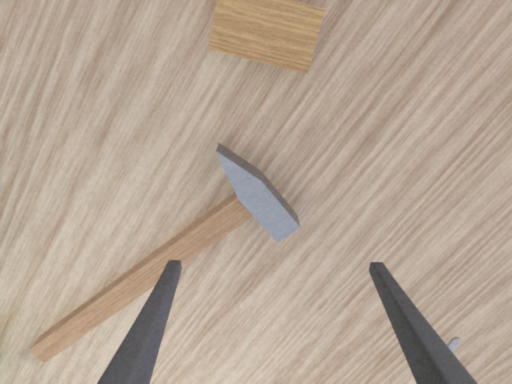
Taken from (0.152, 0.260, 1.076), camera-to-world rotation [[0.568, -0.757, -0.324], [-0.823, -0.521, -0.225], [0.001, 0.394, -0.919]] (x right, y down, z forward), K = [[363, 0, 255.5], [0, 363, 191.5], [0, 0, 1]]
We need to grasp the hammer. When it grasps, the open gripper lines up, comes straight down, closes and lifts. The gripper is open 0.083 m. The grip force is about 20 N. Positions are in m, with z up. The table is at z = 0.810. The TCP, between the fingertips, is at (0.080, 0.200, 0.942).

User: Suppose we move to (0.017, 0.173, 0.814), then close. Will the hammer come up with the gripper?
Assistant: No

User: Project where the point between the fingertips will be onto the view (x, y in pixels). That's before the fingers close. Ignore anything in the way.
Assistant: (249, 243)

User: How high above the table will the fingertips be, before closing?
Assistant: 0.004 m
